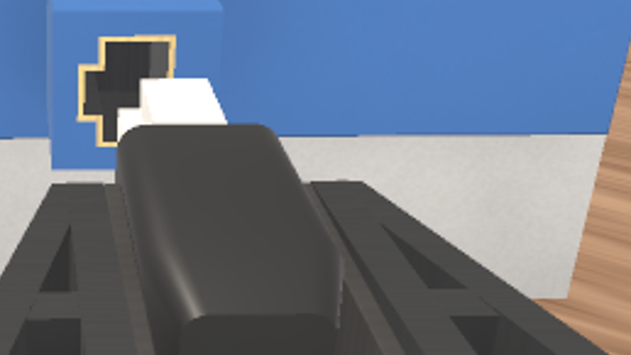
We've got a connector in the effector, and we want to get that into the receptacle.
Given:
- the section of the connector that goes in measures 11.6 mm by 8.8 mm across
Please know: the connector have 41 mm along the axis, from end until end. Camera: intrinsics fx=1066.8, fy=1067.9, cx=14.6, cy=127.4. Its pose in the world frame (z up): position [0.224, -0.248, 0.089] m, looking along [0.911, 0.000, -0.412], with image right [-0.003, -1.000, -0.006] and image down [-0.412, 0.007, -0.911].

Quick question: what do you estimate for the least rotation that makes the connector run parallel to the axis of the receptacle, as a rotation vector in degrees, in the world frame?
[0, 0, 0]
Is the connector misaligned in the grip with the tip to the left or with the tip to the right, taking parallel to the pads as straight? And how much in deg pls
0°
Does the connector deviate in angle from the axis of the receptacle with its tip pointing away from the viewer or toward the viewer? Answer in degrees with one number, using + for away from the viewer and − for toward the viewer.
0
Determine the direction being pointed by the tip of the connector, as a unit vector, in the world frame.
[1.00, 0.00, 0.00]
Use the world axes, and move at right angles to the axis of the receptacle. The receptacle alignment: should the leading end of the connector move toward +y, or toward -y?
+y
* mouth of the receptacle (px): (135, 92)
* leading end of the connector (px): (170, 130)
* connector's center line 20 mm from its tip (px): (202, 227)
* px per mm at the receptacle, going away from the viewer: 8.2
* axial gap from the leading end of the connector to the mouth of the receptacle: 10 mm
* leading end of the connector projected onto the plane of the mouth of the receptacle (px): (158, 92)
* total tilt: 0°
